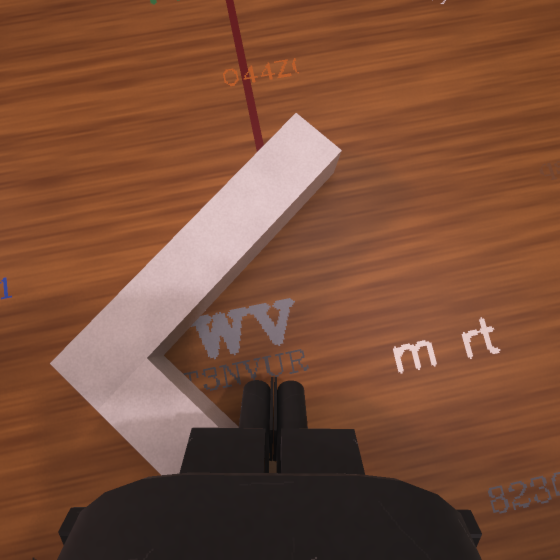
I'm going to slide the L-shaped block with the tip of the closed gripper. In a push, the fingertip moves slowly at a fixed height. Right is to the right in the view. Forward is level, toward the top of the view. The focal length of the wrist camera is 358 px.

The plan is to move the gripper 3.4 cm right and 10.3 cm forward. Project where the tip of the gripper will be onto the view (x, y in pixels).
(362, 116)

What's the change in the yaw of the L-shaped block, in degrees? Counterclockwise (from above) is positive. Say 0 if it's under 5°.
0

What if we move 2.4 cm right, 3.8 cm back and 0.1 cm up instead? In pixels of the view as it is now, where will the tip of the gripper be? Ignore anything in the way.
(348, 513)

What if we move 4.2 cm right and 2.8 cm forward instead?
(391, 310)

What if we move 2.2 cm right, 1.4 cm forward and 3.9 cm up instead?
(363, 354)

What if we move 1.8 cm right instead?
(325, 391)

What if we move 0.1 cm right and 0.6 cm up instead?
(277, 394)

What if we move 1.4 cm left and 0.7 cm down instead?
(234, 389)

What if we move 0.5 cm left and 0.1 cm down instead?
(259, 391)
